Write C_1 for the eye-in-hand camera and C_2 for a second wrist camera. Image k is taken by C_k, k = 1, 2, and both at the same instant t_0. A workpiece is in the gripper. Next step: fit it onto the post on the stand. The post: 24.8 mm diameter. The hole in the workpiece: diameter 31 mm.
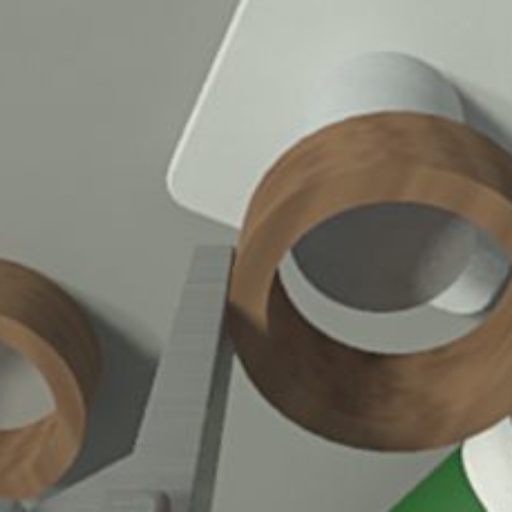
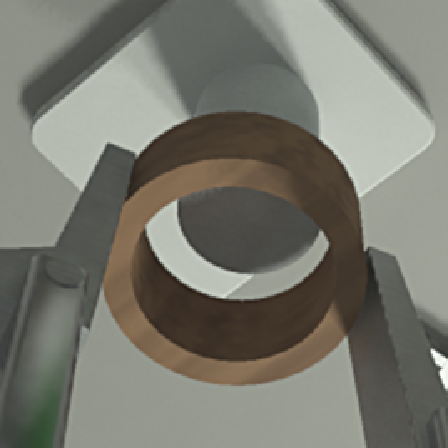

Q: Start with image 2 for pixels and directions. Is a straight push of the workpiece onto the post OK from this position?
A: Yes. It's lined up and straight, so slide it straight on.
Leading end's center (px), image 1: (396, 252)
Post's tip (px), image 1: (381, 232)
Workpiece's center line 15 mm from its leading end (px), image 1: (396, 315)
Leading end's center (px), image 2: (238, 220)
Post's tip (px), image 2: (250, 212)
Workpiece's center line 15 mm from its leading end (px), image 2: (233, 275)
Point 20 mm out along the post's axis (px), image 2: (244, 285)
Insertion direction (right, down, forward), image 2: [0.03, -0.32, 0.95]
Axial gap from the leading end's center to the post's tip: 4 mm
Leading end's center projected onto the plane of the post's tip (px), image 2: (240, 205)
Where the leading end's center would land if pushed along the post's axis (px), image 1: (396, 235)
